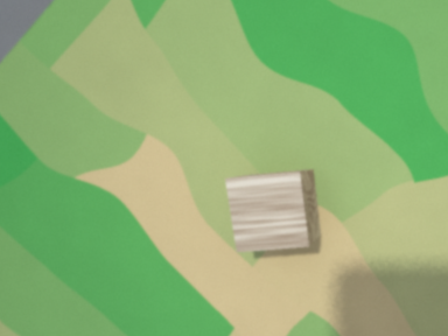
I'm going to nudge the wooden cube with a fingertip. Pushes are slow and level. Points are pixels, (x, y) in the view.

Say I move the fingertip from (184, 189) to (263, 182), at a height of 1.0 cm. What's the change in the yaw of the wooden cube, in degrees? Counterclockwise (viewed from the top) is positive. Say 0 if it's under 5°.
-43

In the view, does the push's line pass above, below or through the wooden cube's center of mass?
Above it

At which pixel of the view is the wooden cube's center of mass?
(277, 208)
